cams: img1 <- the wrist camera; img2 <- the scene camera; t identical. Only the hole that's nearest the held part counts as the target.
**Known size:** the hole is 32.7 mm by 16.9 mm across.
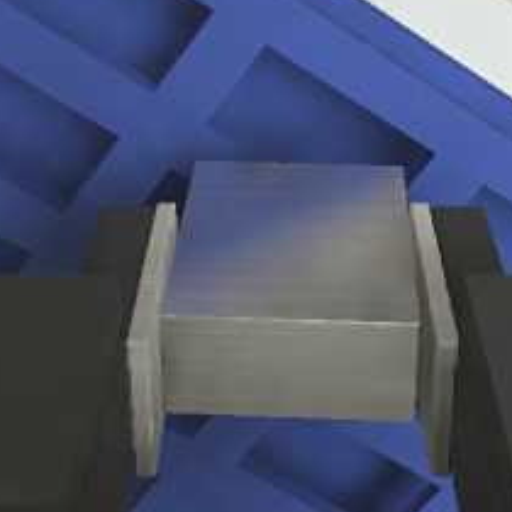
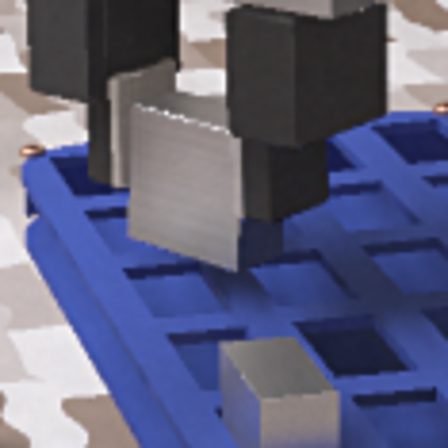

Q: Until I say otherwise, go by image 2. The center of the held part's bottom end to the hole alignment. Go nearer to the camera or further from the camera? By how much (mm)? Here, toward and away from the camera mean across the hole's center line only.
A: nearer, 2 mm

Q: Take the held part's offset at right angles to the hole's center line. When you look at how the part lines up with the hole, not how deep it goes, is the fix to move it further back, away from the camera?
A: No

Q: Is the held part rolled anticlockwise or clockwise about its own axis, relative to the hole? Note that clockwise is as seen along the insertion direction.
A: anticlockwise

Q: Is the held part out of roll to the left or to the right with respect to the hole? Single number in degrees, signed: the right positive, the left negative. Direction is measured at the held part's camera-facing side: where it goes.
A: 35

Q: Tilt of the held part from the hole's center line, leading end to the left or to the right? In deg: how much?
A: left, 3°

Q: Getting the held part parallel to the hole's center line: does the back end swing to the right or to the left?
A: left

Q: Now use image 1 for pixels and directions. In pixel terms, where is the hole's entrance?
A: [320, 139]

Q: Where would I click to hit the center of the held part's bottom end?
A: [298, 204]

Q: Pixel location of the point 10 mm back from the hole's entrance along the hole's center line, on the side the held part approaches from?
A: [322, 176]

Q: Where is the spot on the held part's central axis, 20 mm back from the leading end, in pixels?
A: [292, 302]

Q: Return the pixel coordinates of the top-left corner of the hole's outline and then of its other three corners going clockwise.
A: [266, 44], [436, 153], [372, 229], [203, 124]

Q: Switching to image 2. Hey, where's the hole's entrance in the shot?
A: [176, 289]

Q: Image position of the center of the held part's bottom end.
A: [204, 246]

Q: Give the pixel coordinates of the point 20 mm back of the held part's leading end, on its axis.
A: [206, 159]

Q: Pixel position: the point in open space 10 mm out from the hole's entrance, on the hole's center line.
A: [175, 246]

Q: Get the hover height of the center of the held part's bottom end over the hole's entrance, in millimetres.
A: 9 mm

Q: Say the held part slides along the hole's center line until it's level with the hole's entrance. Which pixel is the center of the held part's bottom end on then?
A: [206, 286]

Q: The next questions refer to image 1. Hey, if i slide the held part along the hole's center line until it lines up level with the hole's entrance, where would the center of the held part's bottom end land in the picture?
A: [298, 169]
